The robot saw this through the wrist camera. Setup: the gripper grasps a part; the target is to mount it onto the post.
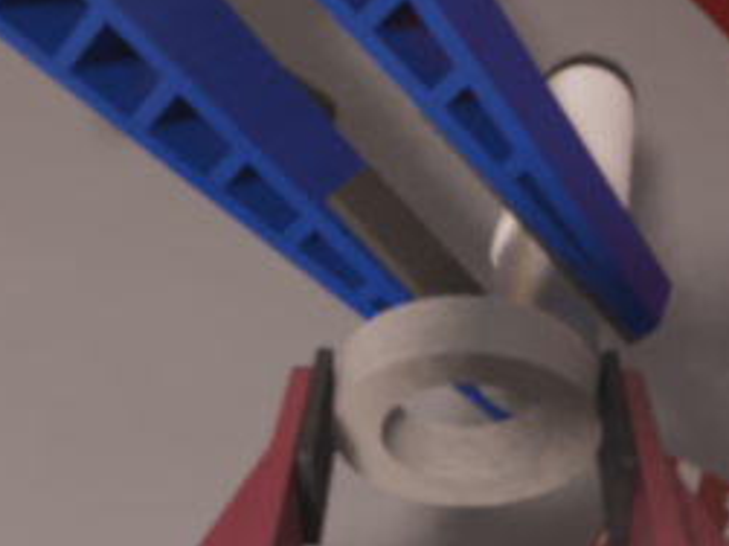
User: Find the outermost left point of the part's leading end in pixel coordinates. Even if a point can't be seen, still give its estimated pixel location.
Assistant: (337, 369)

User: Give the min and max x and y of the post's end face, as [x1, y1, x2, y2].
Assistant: [470, 307, 603, 419]

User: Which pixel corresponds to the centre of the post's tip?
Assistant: (536, 365)

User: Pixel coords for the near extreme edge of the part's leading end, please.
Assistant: (491, 295)

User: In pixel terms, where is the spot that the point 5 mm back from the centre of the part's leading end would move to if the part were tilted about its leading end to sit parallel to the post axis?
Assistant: (460, 401)

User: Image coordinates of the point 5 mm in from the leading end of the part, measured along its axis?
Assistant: (466, 411)

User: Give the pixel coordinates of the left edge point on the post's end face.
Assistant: (471, 349)

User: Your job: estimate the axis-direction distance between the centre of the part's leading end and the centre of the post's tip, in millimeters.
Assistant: 6.6 mm

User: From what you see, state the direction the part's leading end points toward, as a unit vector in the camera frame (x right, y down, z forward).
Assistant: [0.02, -0.76, 0.65]

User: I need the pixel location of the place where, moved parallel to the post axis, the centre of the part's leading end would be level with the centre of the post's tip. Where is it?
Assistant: (474, 352)

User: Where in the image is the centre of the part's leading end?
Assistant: (466, 379)

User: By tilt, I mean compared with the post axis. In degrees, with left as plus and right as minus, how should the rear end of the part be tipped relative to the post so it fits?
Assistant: +11°

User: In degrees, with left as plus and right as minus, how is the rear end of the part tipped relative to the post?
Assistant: -11°

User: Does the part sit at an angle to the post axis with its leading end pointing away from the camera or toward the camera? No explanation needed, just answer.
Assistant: toward

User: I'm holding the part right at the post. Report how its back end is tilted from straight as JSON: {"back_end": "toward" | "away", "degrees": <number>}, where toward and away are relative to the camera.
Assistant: {"back_end": "away", "degrees": 17}
